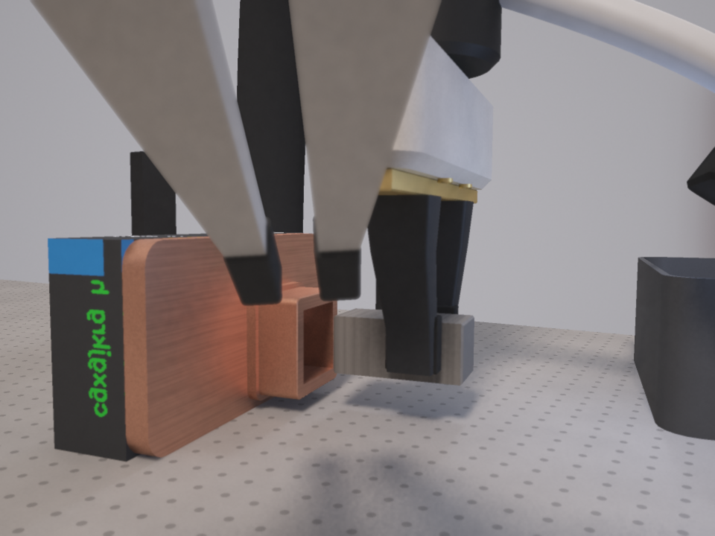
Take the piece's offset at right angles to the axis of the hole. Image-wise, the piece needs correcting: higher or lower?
Lower
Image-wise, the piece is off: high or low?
High
